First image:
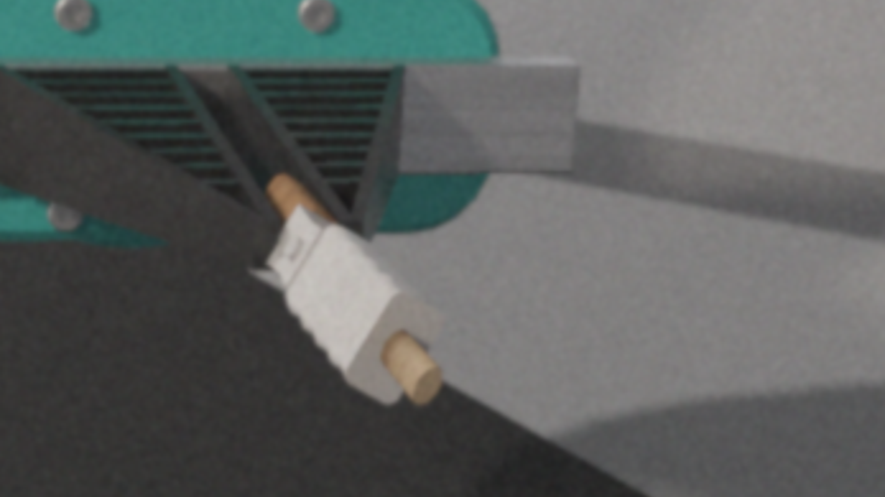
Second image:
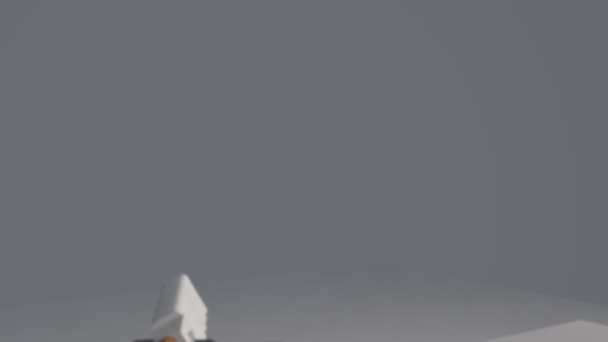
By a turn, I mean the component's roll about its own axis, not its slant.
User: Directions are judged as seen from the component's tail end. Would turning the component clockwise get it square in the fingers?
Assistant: yes
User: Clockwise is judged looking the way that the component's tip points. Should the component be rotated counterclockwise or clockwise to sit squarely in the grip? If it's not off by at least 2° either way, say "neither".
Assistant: clockwise
